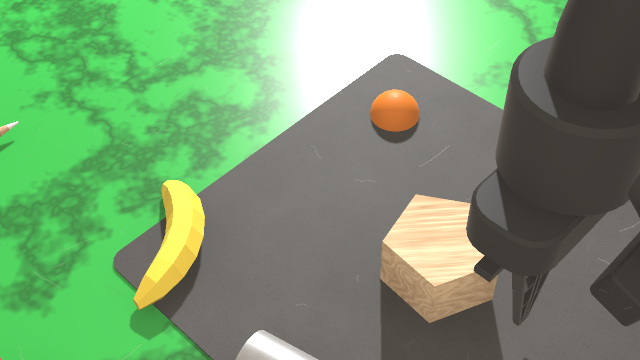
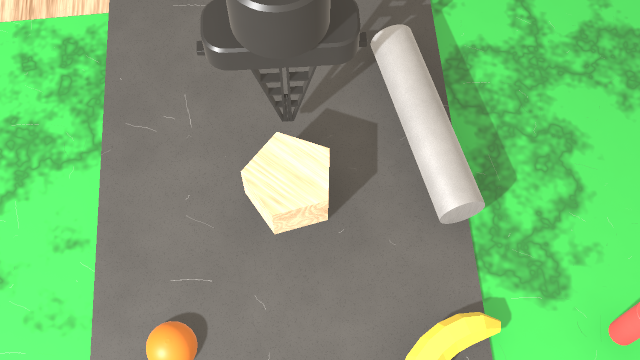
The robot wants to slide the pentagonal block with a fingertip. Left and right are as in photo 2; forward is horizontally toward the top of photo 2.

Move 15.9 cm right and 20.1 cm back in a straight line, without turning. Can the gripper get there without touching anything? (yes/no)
no
